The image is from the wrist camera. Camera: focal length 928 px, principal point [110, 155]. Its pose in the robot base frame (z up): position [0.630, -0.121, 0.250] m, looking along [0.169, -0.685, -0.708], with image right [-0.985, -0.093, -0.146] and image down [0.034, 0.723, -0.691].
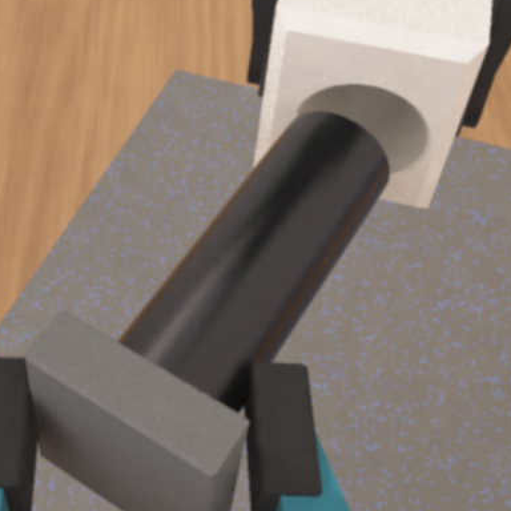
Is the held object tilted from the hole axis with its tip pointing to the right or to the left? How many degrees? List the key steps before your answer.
Tip at [335, 157]
50 mm back along its center line: [172, 383]
If it were straight, that would be at [277, 431]
The difference has a component of 112.2 px to the left
At about 7.71 px/mm, that's 112.2 / 7.71 = 14.6 mm
Its rear end leans asin(14.6 / 50) = 17° that way, so its tip points to the right
Final answer: Right, 17°
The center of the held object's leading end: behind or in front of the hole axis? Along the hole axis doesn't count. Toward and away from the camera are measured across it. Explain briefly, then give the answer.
Tip at [335, 157], hole at [359, 135]
Gap along the axis ≈ 11.7 mm
Pushed straight in, it lands at [345, 109]
Its miss has a component of 23.0 px toward the viewer
Scale that way ≈ 4.16 px/mm
Offset = 23.0 / 4.16 = 5.5 mm
Final answer: In front
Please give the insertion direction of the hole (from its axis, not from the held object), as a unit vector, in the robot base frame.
[-0.22, -0.98, -0.01]
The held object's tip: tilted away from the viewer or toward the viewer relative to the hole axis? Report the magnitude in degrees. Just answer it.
Away, 1°
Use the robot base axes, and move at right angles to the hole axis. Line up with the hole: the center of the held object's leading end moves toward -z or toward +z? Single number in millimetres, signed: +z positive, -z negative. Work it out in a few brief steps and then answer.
Move to the right ≈ 3.1 mm, along [-0.97, 0.22, -0.10]
Move away from the viewer ≈ 5.5 mm, along [0.10, -0.01, -0.99]
z: 3.1 × -0.1 + 5.5 × -0.99 = -5.8 mm
Final answer: -5.8
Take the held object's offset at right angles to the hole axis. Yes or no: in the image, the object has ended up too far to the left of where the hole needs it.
Yes
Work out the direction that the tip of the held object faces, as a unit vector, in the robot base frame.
[-0.49, -0.87, -0.06]
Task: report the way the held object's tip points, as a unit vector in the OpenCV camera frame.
[0.57, -0.60, 0.56]
